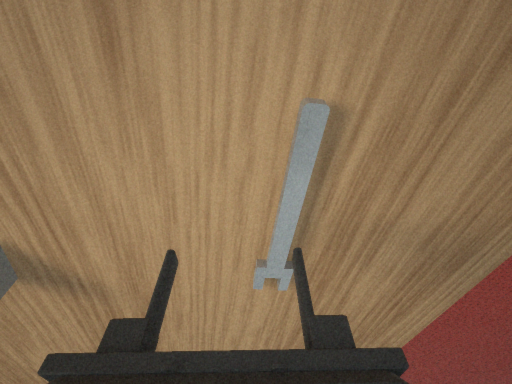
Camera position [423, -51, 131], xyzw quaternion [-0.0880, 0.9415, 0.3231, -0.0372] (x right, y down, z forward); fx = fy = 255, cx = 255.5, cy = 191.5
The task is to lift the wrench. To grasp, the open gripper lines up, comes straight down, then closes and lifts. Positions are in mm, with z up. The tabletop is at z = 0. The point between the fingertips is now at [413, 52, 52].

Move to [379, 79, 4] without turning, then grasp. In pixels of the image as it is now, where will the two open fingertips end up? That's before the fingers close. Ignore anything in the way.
[239, 232] and [318, 231]

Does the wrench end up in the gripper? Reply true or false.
true
